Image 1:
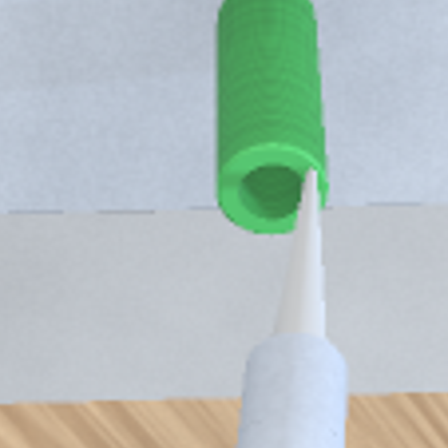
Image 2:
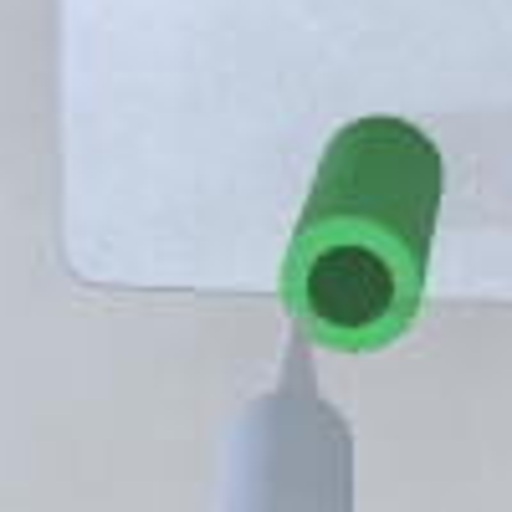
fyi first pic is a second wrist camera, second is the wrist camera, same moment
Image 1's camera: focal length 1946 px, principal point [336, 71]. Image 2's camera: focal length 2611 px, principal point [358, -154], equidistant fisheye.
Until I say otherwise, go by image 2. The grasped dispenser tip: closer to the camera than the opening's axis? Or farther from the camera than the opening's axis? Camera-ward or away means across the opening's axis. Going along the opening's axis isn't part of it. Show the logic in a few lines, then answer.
Image 2: tip at [299, 312], opening at [350, 286]
Image 1: tip at [311, 173], opening at [272, 192]
Let g be the gap along the axis, d the offset away from image 2's camera, and s the offset to the right in image 2
s ≈ -3.3 mm
In image 2 it looks 3.2 mm out along the axis: 0.32 g + 0.95 d + 0.02 s = 3.2
In image 1 it looks -1.7 mm out along the axis: 0.59 g - 0.77 d - 0.23 s = -1.7
Solving: g = 0.2 mm, d = 3.4 mm
=> farther

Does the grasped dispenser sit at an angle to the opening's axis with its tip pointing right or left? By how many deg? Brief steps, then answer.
Tip at [299, 312]
30 mm back along its center line: [289, 449]
If it were straight, that would be at [254, 447]
The difference has a component of 33.8 px right
At about 14.38 px/mm, that's 33.8 / 14.38 = 2.4 mm
Its tail end leans asin(2.4 / 30) = 5° that way, so its tip points left
=> 5° left
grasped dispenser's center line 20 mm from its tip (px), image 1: [302, 298]
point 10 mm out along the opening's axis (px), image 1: [274, 252]
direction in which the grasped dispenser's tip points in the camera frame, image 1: [0.03, -0.54, 0.84]
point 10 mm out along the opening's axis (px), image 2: [338, 325]
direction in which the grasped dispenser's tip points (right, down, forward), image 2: [0.00, -0.15, 0.99]
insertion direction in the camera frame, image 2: [0.08, -0.14, 0.99]
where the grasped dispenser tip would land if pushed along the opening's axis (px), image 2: [299, 312]
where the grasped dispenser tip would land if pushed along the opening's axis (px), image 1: [311, 172]

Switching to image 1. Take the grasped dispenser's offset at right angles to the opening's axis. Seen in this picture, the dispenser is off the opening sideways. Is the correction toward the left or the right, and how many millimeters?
Toward the left, 4.1 mm

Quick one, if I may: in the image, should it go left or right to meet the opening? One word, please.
left
